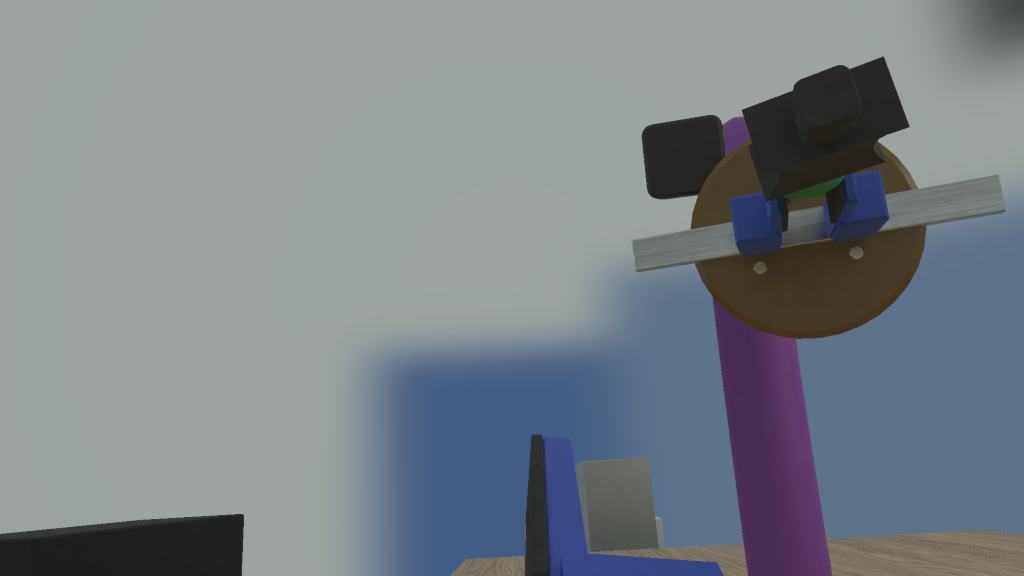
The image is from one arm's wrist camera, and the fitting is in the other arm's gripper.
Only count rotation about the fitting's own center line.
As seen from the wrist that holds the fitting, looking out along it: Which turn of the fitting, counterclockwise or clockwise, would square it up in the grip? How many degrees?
8.4 degrees counterclockwise
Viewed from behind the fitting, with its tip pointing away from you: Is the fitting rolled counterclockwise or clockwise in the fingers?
clockwise
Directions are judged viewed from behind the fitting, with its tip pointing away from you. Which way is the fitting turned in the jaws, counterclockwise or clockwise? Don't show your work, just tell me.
clockwise
